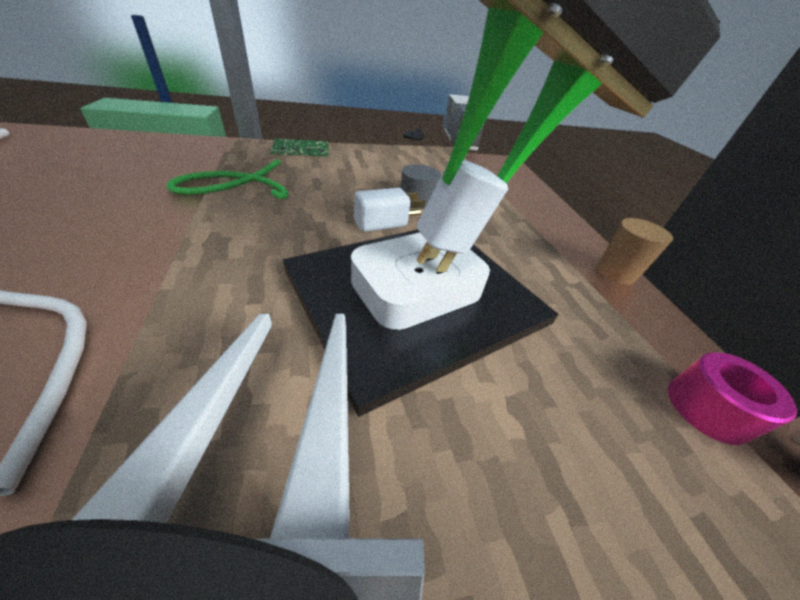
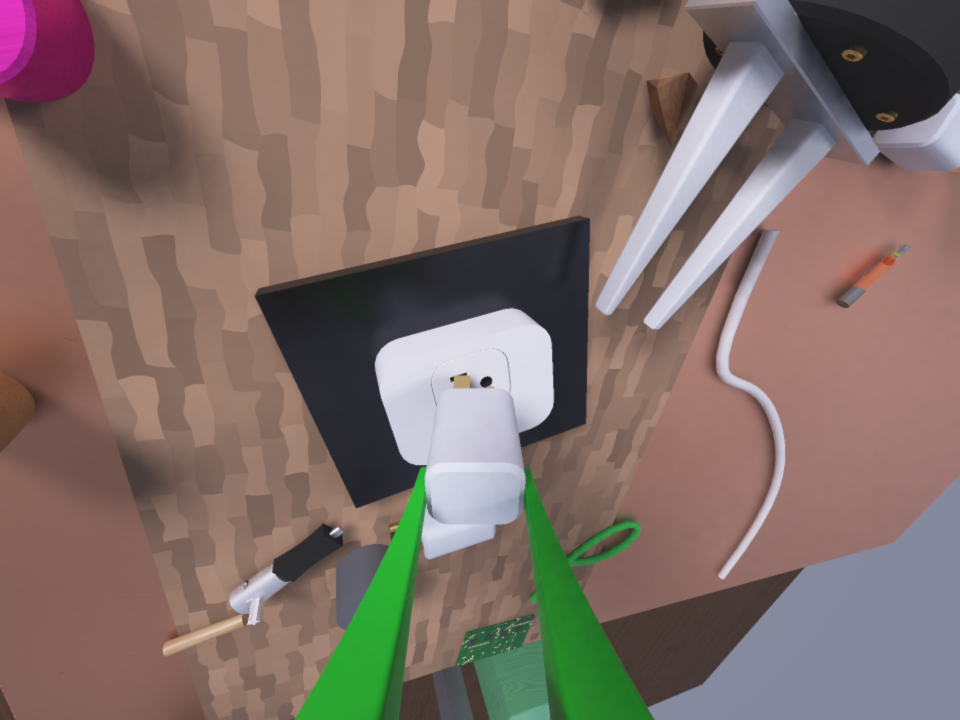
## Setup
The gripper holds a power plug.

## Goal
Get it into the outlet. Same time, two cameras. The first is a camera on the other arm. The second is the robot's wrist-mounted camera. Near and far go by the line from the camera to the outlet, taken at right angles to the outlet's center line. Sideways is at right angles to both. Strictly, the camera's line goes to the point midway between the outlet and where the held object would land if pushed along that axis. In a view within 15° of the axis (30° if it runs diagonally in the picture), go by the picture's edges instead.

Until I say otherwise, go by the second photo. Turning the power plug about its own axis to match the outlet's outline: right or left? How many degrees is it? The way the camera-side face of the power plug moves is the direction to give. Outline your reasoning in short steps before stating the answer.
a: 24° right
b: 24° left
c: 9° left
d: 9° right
Across its leading end, its midline runs from [455, 390] to [495, 390]
Matched to the outlet, that would run from [455, 392] to [495, 387]
So it's rolled about 9° right
So: c
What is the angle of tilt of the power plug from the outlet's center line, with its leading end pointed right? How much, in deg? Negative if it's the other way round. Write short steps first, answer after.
Leading end at [475, 390]
50 mm back along its center line: [475, 485]
If it were straight, that would be at [531, 480]
The difference has a component of 49.8 px left
At about 3.5 px/mm, that's 49.8 / 3.5 = 14.2 mm
Its tail end leans asin(14.2 / 50) = 16° that way, so its leading end points right
So: 16
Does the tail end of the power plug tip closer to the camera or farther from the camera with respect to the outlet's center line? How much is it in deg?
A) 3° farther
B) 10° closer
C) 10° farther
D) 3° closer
B
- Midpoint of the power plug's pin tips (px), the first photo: [428, 263]
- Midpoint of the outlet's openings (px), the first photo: [427, 267]
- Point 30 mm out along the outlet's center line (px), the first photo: [437, 220]
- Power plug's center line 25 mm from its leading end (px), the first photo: [449, 225]
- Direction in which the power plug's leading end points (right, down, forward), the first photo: [-0.40, 0.74, 0.54]
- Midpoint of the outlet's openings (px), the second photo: [473, 386]
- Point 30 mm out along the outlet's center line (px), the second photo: [501, 431]
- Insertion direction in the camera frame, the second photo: [-0.33, -0.45, 0.83]
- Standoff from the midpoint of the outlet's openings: 2.8 mm
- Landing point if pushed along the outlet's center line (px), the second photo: [473, 386]
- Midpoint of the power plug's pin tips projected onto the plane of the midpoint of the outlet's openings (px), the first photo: [427, 267]
